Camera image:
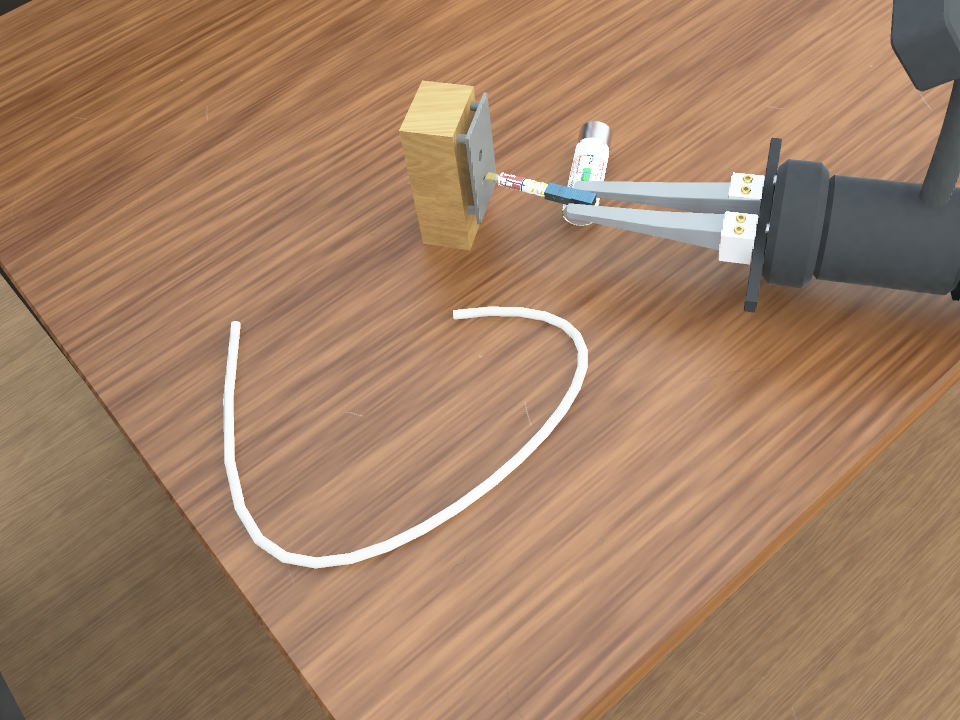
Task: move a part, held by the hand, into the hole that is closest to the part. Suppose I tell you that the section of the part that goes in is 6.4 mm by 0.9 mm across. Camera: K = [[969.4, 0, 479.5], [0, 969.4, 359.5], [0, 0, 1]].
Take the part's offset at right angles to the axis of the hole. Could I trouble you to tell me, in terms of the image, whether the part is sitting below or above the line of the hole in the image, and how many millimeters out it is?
Above, 2.5 mm
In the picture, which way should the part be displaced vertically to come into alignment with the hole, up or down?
Down
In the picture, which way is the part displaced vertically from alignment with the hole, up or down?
Up
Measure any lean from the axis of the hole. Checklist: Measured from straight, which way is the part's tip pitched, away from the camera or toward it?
The tip is pitched 6° away from the camera.
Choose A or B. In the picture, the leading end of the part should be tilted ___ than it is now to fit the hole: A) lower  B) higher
A
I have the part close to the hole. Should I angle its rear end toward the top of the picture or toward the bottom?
Top
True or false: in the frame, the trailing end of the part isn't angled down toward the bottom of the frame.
False
